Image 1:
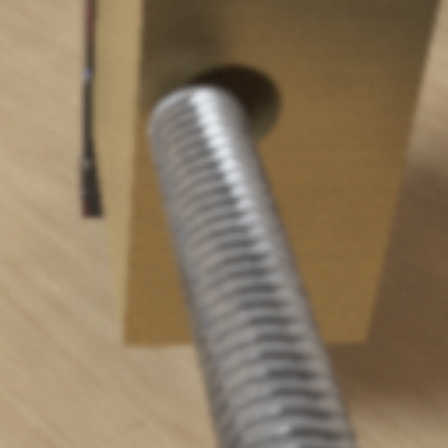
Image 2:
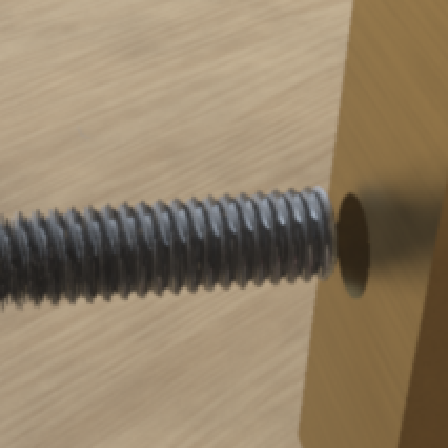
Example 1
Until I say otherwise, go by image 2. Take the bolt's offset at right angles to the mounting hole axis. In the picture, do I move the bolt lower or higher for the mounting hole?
Move it lower in the picture.
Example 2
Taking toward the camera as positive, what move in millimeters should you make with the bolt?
4.8 mm
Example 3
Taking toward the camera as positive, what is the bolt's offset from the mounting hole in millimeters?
-4.8 mm
